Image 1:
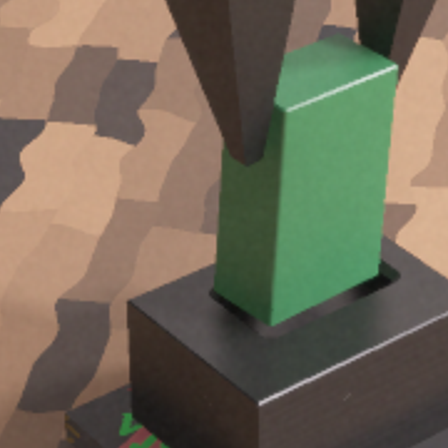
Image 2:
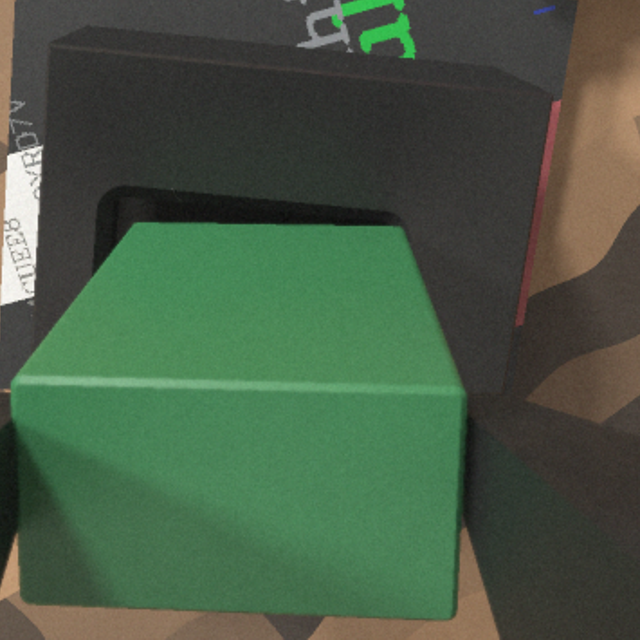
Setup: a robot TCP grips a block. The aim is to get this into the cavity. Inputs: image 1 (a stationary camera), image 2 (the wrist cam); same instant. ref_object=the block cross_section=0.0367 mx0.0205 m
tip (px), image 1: [296, 282]
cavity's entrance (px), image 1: [305, 284]
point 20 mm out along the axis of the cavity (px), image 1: [305, 215]
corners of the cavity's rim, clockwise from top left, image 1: [214, 292], [339, 237], [396, 276], [270, 334]
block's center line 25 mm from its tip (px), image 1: [303, 195]
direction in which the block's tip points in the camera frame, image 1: [-0.11, 0.88, 0.46]
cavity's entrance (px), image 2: [246, 291]
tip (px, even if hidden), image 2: [266, 297]
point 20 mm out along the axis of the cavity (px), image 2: [246, 344]
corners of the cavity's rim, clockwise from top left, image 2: [112, 198], [397, 226], [375, 381], [100, 355]
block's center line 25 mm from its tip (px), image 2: [257, 359]
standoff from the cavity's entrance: 1.6 mm
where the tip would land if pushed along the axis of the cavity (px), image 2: [266, 293]
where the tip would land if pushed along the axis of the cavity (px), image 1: [296, 288]

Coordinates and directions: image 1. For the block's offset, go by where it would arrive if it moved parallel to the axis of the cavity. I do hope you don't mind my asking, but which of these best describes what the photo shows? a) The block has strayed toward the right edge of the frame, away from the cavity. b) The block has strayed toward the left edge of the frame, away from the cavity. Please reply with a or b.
b

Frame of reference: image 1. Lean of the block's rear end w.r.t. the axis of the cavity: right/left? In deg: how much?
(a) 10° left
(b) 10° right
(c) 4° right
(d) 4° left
c

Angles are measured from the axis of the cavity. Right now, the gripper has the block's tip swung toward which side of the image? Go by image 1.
Left

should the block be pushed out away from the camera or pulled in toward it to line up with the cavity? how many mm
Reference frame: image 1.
pushed out away from the camera, 1.7 mm

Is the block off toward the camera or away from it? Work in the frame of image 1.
toward

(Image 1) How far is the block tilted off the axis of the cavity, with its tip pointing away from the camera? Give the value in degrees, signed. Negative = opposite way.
-1

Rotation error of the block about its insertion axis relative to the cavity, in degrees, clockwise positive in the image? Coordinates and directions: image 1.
-6

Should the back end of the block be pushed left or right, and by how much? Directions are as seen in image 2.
Right, 3°

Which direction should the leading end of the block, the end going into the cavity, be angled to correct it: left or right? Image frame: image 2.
left
